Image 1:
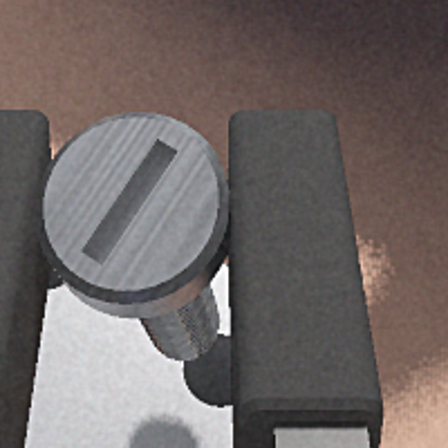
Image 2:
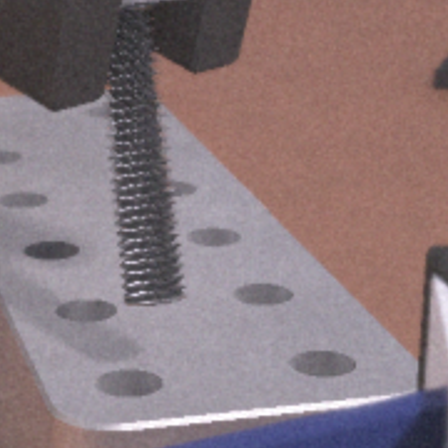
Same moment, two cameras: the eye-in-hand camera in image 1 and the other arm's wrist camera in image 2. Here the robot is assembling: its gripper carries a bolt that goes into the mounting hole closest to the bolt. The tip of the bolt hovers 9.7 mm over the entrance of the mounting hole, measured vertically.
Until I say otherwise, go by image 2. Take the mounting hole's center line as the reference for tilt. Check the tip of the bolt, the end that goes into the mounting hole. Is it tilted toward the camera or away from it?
Toward the camera
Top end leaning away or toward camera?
away
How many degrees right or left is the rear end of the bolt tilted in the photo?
6.0° left.
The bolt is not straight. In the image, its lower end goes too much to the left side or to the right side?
right
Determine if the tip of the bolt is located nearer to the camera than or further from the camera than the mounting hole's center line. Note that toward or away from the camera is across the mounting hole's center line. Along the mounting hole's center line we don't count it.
further
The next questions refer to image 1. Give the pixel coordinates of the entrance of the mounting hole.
(220, 369)
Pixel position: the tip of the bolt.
(183, 323)
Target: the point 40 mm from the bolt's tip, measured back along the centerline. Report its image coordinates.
(131, 201)
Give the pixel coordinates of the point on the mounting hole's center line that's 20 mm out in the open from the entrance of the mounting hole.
(223, 281)
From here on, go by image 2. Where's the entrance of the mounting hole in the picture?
(129, 383)
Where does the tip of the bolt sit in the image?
(155, 301)
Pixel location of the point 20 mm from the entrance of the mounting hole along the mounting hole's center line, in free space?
(128, 227)
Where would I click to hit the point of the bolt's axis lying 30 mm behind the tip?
(128, 50)
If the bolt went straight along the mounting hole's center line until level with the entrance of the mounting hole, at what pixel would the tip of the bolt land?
(155, 375)
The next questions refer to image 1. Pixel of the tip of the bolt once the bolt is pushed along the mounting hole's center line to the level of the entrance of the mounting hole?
(184, 363)
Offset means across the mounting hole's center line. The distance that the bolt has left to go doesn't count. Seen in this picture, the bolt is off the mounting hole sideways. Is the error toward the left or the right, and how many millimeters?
Toward the left, 4.0 mm
